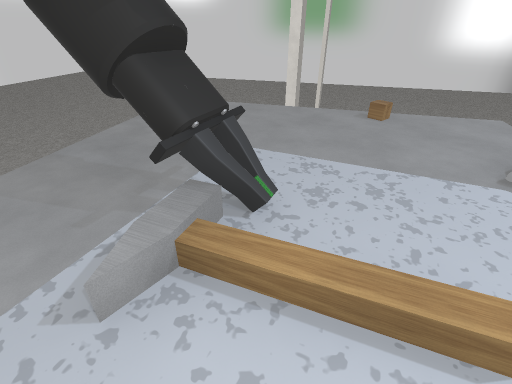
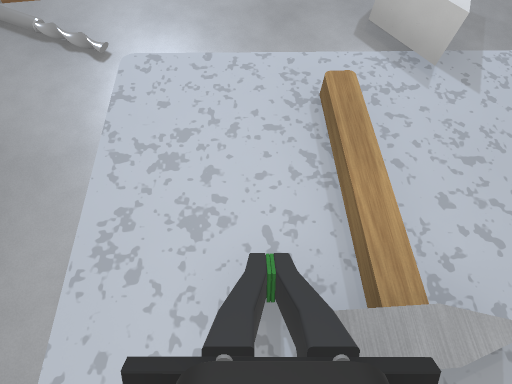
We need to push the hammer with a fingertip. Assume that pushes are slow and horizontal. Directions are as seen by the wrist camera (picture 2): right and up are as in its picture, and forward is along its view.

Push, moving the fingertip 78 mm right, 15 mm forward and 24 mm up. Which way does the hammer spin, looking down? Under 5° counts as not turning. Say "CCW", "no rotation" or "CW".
CW

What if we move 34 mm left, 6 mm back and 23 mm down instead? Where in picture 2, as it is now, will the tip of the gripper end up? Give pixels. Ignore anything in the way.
(200, 315)

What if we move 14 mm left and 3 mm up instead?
(241, 260)
